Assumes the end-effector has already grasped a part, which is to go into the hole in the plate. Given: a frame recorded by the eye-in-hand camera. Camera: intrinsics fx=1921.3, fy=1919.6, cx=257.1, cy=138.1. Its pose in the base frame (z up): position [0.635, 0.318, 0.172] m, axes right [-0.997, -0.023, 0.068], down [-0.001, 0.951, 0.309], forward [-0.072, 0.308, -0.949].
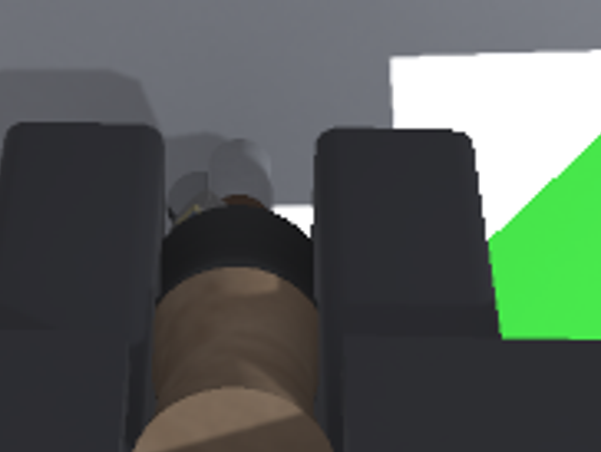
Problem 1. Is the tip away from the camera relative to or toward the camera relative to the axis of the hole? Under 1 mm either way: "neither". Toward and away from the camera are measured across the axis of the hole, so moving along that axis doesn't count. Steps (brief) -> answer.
Tip at [239, 167], hole at [201, 204]
Gap along the axis ≈ 2.0 mm
Pushed straight in, it lands at [237, 159]
Its miss has a component of 39.3 px toward the camera
Scale that way ≈ 11.5 px/mm
Offset = 39.3 / 11.5 = 3.4 mm
Answer: toward
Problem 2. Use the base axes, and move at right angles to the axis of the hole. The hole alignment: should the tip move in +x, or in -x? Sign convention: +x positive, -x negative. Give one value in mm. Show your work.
Move right ≈ -3.5 mm, along [-0.99, -0.16, 0.00]
Move away from the camera ≈ 3.4 mm, along [-0.16, 0.99, 0.00]
x: -3.5 × -0.99 + 3.4 × -0.16 = 2.9 mm
Answer: 2.9
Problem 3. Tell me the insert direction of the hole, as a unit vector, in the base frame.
[0.00, 0.00, -1.00]
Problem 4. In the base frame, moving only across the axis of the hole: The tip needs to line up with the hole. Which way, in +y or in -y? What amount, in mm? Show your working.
Move right ≈ -3.5 mm, along [-0.99, -0.16, 0.00]
Move away from the camera ≈ 3.4 mm, along [-0.16, 0.99, 0.00]
y: -3.5 × -0.16 + 3.4 × 0.99 = 3.9 mm
Answer: +y, 3.9 mm
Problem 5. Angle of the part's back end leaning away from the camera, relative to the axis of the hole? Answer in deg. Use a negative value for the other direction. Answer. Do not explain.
3
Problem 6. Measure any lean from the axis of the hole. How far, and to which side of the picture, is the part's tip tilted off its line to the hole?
4° to the right
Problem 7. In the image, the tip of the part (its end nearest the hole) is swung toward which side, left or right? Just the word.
right
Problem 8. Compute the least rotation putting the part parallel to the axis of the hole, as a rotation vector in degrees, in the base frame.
[3, -4, 0]
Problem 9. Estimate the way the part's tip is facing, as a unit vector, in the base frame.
[-0.06, -0.06, -1.00]
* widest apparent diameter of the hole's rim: 71 px
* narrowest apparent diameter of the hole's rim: 66 px
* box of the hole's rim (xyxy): [166, 170, 237, 237]
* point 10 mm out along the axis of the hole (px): [207, 248]
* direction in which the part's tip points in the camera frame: [0.00, -0.36, 0.93]
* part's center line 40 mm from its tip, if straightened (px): [278, 379]
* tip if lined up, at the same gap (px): [202, 212]
